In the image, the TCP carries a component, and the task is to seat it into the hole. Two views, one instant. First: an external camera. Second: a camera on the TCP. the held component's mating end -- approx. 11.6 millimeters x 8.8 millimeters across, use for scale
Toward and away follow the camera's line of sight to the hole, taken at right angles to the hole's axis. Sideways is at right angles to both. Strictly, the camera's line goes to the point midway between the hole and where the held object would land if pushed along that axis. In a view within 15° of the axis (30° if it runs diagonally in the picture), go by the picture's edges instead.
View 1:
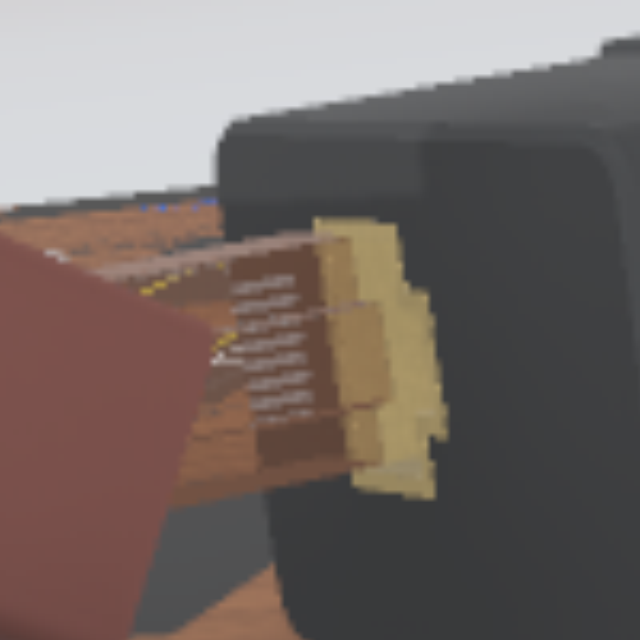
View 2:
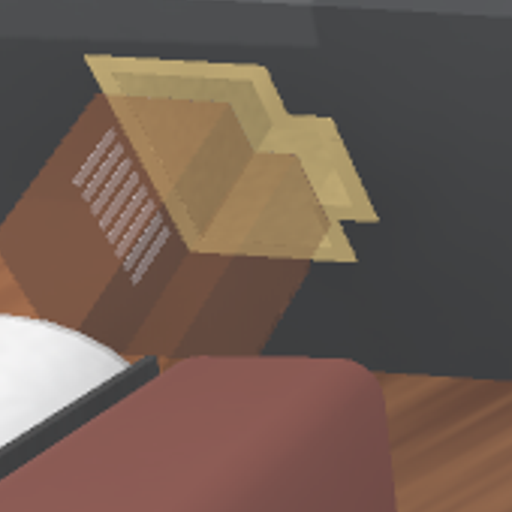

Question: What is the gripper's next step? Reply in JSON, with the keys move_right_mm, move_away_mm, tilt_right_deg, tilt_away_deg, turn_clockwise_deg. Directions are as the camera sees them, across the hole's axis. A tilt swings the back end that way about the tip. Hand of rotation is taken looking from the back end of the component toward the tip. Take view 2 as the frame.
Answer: {"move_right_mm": 0.2, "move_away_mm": 1.0, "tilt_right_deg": 1, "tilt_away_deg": -1, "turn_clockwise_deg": 0}
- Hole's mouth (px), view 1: x=374, y=358
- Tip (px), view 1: x=341, y=347
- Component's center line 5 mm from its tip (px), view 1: x=253, y=364
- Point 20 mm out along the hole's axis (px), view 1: x=21, y=429
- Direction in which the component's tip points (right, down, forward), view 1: [0.84, -0.26, 0.48]
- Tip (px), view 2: x=209, y=179
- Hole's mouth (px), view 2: x=226, y=162
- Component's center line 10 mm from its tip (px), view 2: x=109, y=332
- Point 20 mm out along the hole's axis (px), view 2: x=24, y=481
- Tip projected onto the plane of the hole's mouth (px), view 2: x=228, y=149
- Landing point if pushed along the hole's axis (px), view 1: x=376, y=340

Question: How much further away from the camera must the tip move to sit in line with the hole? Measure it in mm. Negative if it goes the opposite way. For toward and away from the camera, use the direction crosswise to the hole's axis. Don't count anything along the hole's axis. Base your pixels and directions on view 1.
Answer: +0.6
